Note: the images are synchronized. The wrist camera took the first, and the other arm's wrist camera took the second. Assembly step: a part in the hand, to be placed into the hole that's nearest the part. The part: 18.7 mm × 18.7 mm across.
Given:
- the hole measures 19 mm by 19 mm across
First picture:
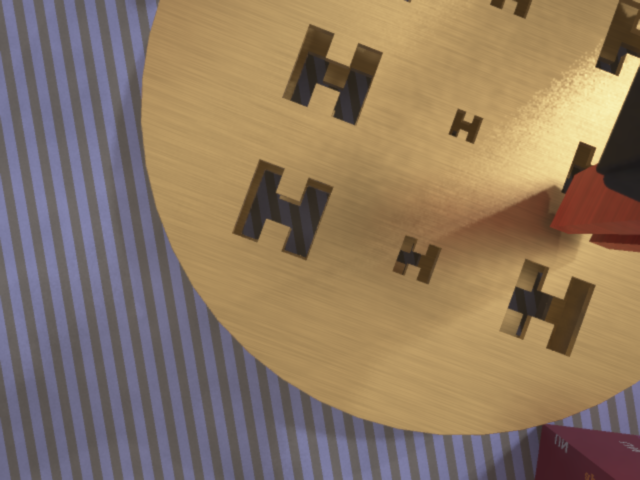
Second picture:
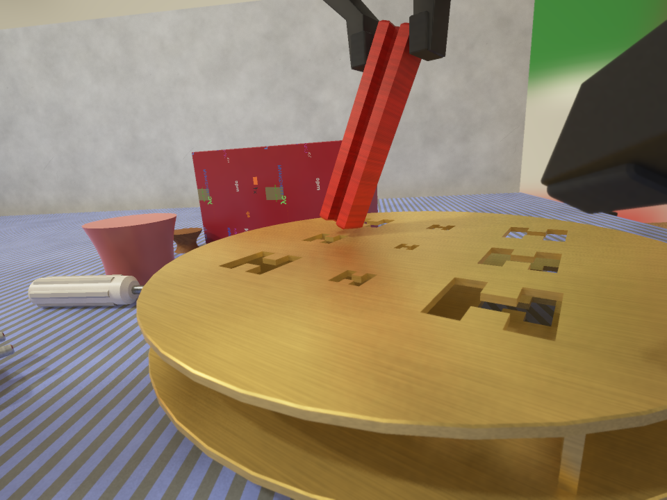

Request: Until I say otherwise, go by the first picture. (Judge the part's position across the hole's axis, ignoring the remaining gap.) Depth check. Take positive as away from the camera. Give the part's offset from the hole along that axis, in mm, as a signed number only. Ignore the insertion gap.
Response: -7.8
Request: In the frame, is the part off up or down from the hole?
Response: down
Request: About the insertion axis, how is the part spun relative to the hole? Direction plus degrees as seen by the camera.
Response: CW 3°
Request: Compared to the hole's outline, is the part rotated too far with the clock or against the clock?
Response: with
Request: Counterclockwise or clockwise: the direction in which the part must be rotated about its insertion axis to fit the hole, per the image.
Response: counterclockwise
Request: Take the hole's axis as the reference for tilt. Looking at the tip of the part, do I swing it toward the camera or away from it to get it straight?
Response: Toward
